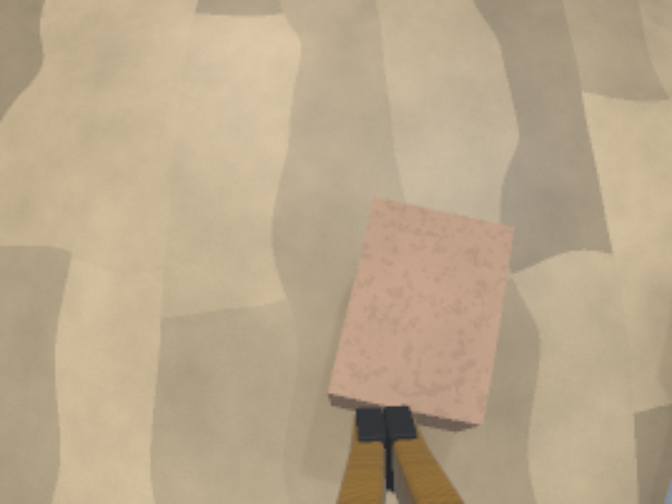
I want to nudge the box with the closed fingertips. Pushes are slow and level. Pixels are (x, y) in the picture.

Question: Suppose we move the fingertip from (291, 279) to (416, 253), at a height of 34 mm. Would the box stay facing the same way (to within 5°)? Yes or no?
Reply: No
